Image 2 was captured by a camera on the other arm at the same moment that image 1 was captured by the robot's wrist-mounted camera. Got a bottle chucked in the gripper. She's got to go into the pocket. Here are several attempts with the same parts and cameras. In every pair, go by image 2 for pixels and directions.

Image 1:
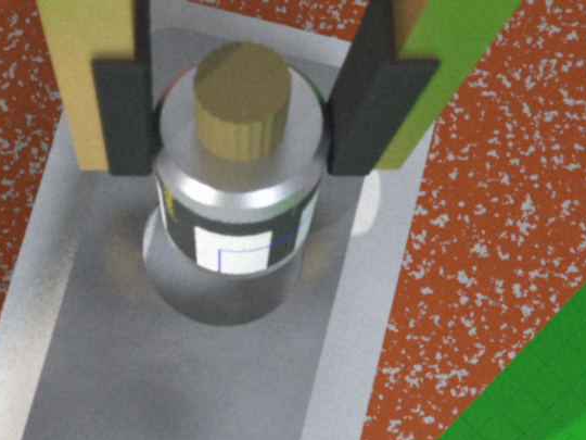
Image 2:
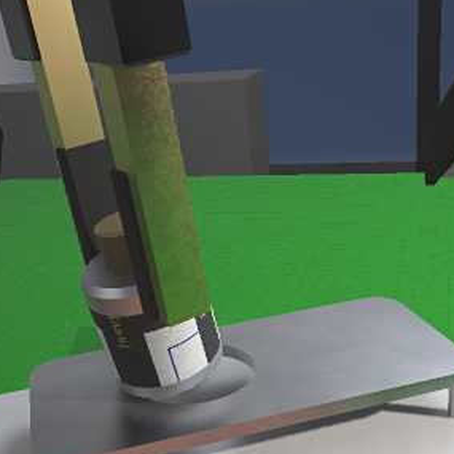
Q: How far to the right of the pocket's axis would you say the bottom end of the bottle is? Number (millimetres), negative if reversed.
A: -7.2
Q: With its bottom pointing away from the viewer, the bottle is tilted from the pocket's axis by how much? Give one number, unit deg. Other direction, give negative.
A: 8
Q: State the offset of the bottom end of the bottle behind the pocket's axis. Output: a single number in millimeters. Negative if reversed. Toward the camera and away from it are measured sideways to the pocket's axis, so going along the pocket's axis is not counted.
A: -0.2
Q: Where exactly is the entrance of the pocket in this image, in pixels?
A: (194, 371)

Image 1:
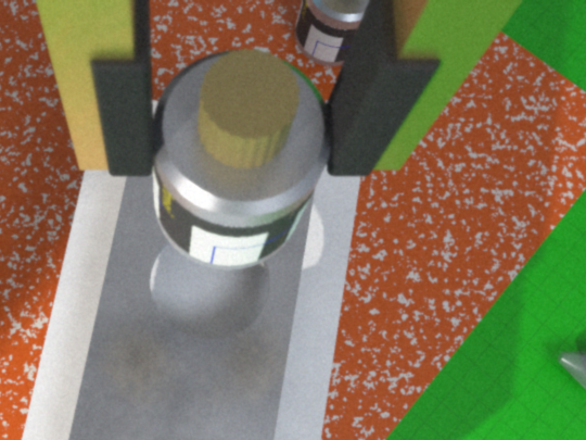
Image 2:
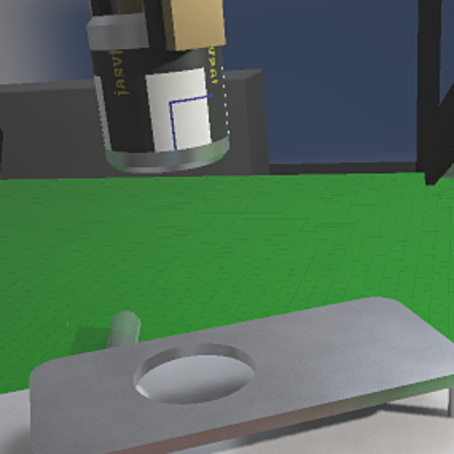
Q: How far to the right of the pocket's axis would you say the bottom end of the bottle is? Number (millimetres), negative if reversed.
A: 0.0
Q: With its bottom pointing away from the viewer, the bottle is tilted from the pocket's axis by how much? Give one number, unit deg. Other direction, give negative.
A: 0
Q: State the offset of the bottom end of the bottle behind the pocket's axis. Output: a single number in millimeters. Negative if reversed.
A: 0.0
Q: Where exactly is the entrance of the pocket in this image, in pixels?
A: (194, 371)
